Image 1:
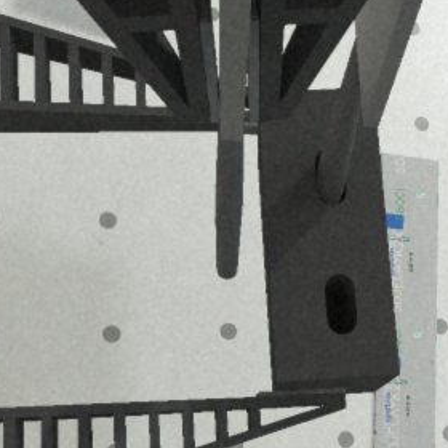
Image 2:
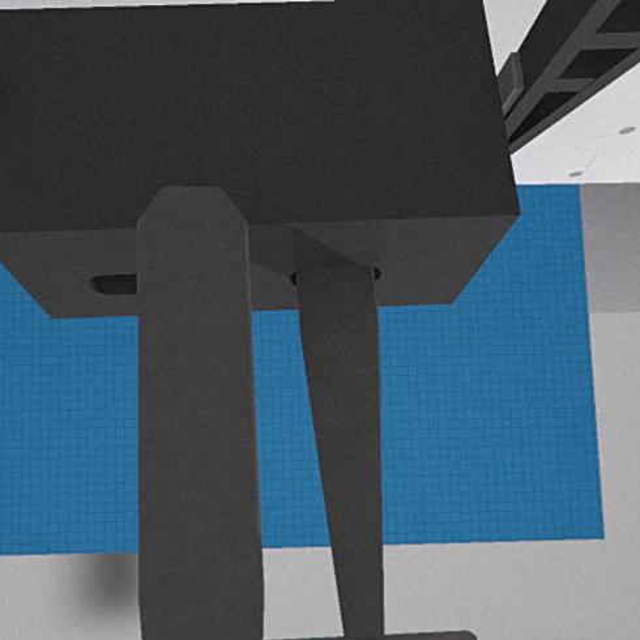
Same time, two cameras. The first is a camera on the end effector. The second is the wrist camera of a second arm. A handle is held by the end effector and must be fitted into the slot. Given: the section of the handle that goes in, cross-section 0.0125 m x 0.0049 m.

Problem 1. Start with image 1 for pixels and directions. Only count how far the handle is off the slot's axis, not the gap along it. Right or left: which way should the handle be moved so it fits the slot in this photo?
right
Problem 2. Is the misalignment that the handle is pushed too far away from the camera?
Yes
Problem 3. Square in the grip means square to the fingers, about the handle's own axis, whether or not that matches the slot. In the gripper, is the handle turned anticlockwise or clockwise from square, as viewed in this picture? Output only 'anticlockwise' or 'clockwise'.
clockwise
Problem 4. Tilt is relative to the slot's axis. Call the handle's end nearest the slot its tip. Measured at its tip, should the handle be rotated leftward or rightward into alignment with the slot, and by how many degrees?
Rightward, 3°
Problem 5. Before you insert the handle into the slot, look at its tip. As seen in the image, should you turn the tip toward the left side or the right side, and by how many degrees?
The right side, 3 degrees
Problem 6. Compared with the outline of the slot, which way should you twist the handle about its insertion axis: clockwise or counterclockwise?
Twist it counterclockwise.
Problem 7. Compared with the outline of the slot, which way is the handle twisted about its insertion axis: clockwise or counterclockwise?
It's twisted clockwise.
